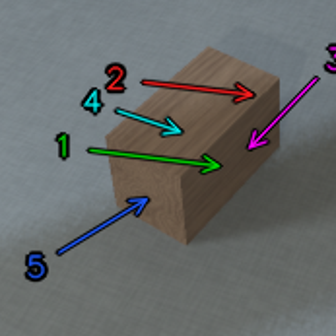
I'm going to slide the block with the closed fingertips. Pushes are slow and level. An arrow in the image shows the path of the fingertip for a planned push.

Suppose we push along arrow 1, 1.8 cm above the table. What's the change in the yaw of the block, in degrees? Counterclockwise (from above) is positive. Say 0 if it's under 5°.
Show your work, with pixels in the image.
The push goes from (89, 150) to (218, 166).
In the image, it goes mostly right.
The center of mass is at (197, 141). Projected to the push's height, it's at (198, 146).
The push's line passes below the center of mass.
Pushing right, below the center of mass, turns it counterclockwise.
Answer: 54
